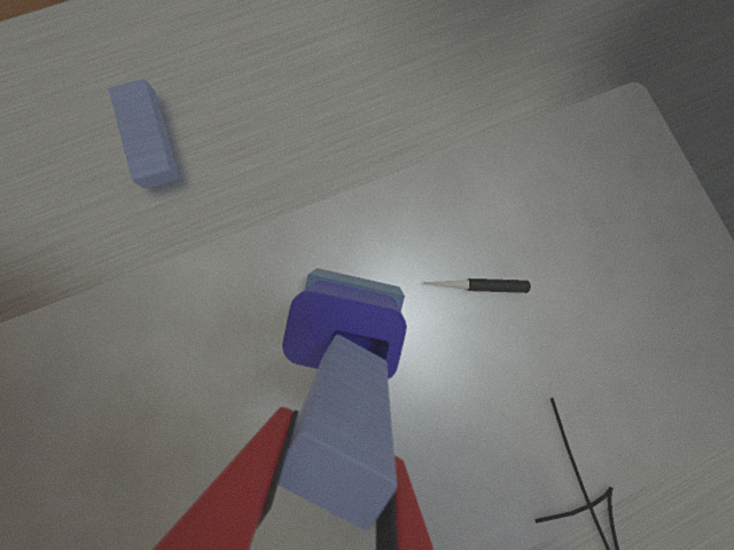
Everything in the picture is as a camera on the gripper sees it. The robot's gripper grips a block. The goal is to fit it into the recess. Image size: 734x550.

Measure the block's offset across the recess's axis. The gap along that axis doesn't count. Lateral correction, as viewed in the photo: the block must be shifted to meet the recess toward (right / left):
Right
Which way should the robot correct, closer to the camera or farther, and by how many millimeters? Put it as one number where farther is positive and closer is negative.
-1.5 mm
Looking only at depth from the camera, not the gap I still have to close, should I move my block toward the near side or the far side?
Toward the near side.
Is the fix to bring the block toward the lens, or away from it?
Toward the lens, 1.5 mm.
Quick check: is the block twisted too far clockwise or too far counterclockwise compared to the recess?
clockwise
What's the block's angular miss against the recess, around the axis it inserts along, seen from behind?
17 degrees clockwise
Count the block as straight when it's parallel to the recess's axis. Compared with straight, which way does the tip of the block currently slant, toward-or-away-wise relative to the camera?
Toward the camera
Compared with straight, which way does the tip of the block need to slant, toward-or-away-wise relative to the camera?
Away from the camera
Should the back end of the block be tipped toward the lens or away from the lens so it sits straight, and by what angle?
Toward the lens, 3°
